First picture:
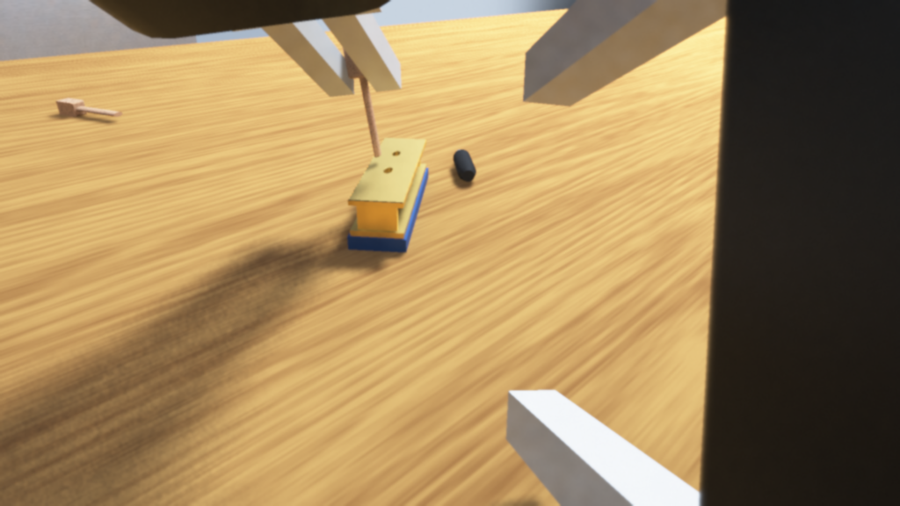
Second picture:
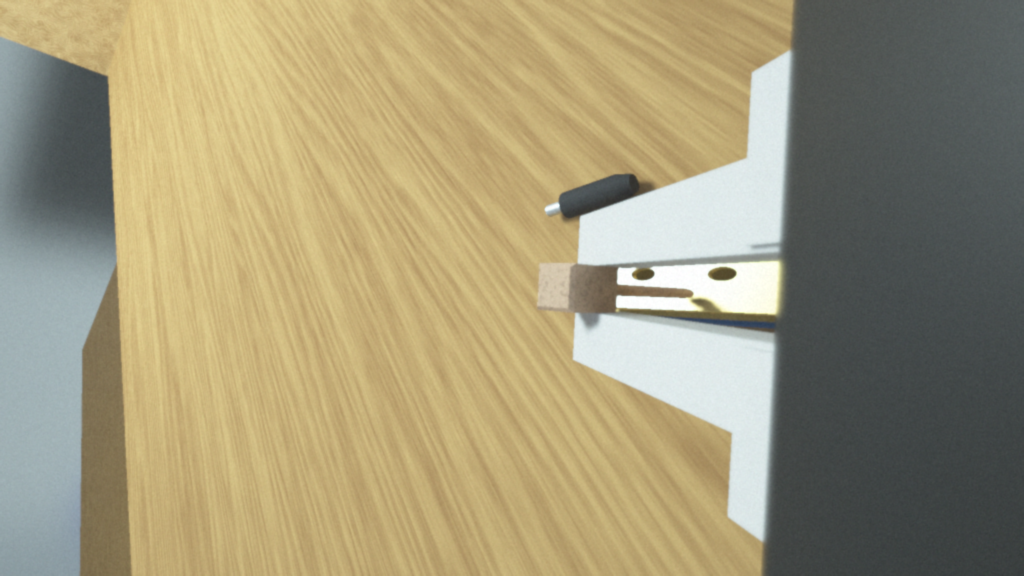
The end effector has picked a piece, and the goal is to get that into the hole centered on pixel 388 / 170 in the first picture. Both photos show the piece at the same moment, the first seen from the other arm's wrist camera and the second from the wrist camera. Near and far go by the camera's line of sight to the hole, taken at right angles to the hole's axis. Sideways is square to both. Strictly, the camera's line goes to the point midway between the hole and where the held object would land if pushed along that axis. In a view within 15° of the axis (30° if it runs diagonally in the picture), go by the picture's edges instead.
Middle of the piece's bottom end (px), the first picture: (378, 155)
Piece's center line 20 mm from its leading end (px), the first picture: (371, 119)
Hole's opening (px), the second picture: (721, 273)
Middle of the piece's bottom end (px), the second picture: (682, 293)
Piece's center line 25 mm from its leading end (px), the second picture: (638, 291)
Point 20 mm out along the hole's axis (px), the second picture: (691, 260)
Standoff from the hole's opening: 5 mm
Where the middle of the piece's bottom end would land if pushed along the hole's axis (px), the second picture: (689, 295)
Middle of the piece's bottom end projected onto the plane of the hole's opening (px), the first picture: (378, 163)

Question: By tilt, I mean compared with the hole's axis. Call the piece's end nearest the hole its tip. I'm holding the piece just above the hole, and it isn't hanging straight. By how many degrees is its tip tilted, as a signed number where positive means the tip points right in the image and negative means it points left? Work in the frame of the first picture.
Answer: 8°

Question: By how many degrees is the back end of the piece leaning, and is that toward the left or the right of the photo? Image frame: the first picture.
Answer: 8°, toward the left.

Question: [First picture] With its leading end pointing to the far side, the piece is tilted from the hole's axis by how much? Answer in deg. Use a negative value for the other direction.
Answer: -2

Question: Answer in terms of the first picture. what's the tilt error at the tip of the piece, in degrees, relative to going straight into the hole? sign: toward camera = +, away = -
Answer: +2°

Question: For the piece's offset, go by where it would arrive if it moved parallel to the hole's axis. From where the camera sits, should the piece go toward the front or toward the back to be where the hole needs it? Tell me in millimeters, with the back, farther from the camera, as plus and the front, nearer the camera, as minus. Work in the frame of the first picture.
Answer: -11 mm

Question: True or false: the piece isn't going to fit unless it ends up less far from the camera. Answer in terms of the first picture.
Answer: True

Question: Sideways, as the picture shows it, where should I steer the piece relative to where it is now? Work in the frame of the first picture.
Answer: Further right
